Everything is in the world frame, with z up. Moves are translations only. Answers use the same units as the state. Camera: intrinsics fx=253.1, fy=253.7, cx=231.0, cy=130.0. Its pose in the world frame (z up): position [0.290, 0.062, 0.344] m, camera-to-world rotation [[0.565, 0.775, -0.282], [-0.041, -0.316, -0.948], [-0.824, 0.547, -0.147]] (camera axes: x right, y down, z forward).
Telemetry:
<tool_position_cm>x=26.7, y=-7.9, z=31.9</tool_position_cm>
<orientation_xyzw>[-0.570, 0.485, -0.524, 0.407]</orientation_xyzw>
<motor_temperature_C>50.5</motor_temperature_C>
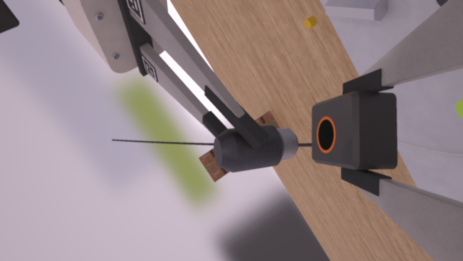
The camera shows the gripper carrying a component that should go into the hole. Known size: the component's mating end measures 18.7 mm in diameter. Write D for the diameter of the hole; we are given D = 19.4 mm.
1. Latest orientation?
[-0.570, 0.485, -0.524, 0.407]
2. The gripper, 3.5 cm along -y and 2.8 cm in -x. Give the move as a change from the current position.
x=-2.8, y=-3.5, z=0.0
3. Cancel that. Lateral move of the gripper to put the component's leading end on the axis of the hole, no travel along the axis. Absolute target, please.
x=26.2, y=-7.9, z=31.6
